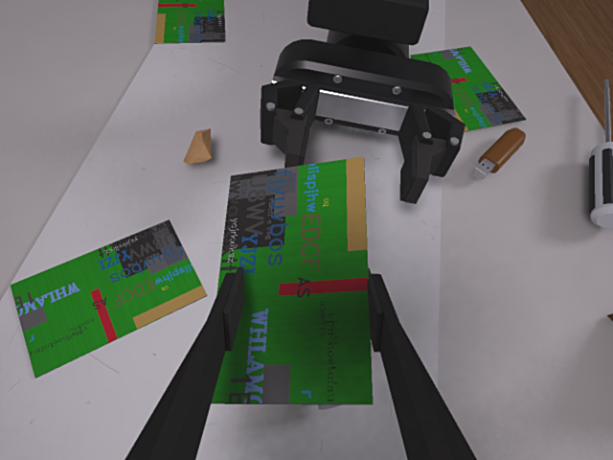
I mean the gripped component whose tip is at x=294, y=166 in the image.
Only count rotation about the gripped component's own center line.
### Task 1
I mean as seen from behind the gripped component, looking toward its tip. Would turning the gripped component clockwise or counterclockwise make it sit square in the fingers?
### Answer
clockwise

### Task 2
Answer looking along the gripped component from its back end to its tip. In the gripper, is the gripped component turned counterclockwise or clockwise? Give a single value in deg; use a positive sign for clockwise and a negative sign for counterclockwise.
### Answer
-16.8

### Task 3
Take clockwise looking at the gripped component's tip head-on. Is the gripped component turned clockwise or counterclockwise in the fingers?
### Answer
clockwise

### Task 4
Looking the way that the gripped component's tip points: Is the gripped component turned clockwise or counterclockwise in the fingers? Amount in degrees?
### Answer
16.8° counterclockwise
